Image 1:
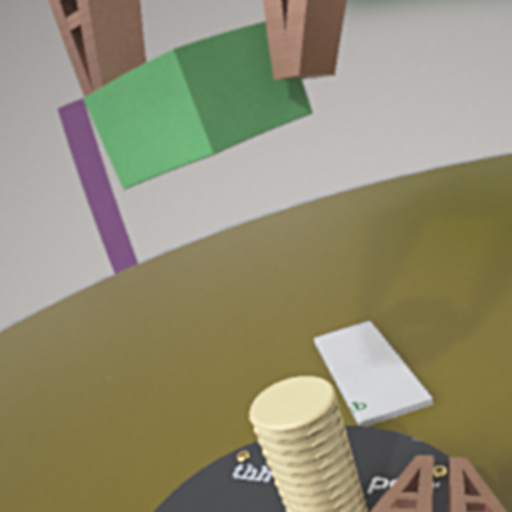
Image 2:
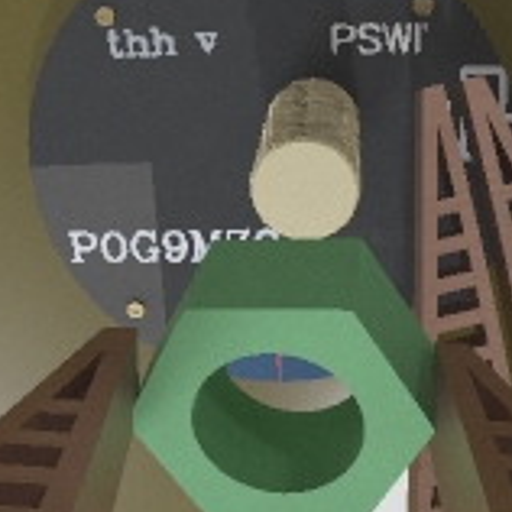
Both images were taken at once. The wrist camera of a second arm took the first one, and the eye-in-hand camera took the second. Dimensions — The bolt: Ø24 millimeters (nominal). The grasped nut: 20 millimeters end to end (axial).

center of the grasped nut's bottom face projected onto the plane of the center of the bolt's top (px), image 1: [294, 402]
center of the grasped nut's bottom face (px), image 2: [294, 347]
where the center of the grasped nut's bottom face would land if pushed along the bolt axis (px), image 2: [312, 196]
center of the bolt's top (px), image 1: [291, 399]
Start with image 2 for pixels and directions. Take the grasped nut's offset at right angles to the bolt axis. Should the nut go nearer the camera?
Yes
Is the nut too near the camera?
No
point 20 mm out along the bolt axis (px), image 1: [270, 332]
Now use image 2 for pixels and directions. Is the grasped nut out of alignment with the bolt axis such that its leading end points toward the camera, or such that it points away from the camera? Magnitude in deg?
5 degrees toward
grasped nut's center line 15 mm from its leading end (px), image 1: [193, 79]
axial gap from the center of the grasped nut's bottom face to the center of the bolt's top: 67.0 mm
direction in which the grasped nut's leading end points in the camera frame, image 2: [0.21, -0.54, 0.82]
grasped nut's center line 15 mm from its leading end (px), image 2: [282, 404]
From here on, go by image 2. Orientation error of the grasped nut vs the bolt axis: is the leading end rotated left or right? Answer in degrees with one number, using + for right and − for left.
+3
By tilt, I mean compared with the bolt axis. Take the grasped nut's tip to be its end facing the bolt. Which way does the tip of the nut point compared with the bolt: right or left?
Right
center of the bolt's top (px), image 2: [304, 190]
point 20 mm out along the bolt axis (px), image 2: [300, 226]
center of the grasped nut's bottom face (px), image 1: [217, 143]
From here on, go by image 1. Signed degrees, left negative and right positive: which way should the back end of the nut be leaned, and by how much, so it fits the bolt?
+6°
